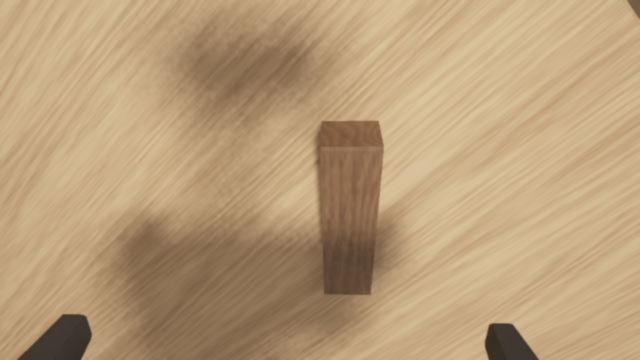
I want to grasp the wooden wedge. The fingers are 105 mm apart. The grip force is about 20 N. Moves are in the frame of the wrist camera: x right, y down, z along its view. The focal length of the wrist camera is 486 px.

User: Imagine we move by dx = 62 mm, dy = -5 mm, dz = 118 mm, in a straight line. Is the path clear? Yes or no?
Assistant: Yes

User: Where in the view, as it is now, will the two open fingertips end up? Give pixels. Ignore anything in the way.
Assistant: (321, 246) and (528, 250)

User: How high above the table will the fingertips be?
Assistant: 24 mm

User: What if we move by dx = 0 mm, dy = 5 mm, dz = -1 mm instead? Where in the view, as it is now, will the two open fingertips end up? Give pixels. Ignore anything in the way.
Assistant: (86, 346) and (488, 354)

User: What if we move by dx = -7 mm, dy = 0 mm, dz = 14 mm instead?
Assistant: (87, 310) and (445, 318)

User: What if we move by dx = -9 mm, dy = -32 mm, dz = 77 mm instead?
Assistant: (154, 195) and (402, 200)

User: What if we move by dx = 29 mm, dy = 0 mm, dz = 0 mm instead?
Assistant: (196, 324) and (595, 333)

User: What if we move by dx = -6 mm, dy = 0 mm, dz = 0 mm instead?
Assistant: (66, 324) and (463, 333)
